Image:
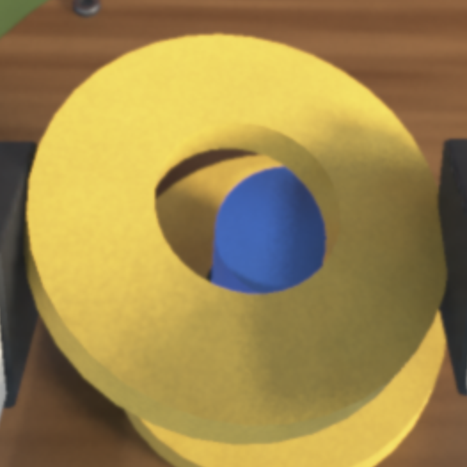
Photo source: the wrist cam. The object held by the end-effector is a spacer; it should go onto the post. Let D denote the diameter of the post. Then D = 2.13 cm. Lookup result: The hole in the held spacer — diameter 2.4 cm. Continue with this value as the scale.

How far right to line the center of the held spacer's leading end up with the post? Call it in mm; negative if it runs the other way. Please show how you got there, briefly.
Leading end at [237, 227], post at [290, 229]
Gap along the axis ≈ 11.5 mm
Pushed straight on, it lands at [233, 271]
Its miss has a component of 50.4 px left
Scale that way ≈ 7.13 px/mm
Offset = 50.4 / 7.13 = 7.1 mm
Answer: 7.1
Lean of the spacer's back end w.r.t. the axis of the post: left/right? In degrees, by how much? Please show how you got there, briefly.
Leading end at [237, 227]
10 mm back along its center line: [256, 187]
If it were straight, that would be at [242, 185]
The difference has a component of 14.7 px right
At about 8.12 px/mm, that's 14.7 / 8.12 = 1.8 mm
Its back end leans asin(1.8 / 10) = 10° that way, so its leading end points left
Answer: 10° right
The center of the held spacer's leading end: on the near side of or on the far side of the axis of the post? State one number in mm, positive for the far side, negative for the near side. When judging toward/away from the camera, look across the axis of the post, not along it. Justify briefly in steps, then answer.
Leading end at [237, 227], post at [290, 229]
Gap along the axis ≈ 11.5 mm
Pushed straight on, it lands at [233, 271]
Its miss has a component of 48.1 px to the near side
Scale that way ≈ 6.5 px/mm
Offset = 48.1 / 6.5 = 7.4 mm
Answer: -7.4
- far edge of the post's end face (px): [297, 166]
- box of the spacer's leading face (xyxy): [22, 61, 431, 444]
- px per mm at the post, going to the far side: 6.3
